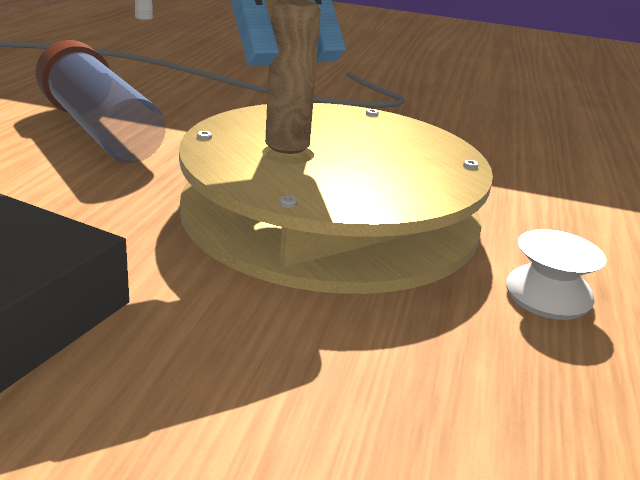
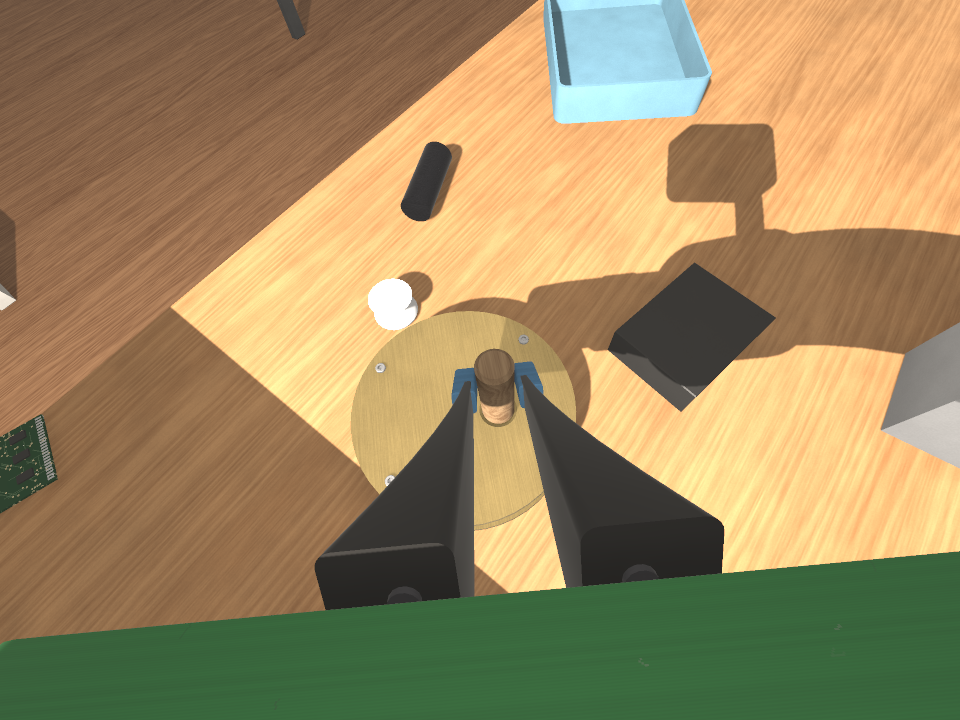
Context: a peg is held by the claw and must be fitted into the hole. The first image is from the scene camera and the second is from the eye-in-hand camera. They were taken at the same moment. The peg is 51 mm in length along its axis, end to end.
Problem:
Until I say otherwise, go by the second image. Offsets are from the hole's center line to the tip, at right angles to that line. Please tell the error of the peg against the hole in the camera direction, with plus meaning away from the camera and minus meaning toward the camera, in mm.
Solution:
-0.9 mm
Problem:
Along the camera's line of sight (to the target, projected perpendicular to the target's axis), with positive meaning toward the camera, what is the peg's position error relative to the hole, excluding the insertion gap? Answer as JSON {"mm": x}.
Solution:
{"mm": 0.9}
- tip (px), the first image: [287, 147]
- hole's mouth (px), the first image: [288, 153]
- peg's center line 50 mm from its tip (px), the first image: [296, 5]
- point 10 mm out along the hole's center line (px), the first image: [290, 127]
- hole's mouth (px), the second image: [498, 408]
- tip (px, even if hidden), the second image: [498, 409]
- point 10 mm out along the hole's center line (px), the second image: [497, 401]
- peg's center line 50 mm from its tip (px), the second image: [494, 366]
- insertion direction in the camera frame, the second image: [0.07, 0.45, 0.89]
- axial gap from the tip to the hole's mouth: 2.1 mm
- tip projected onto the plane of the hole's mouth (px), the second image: [498, 410]
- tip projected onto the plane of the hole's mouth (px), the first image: [286, 152]
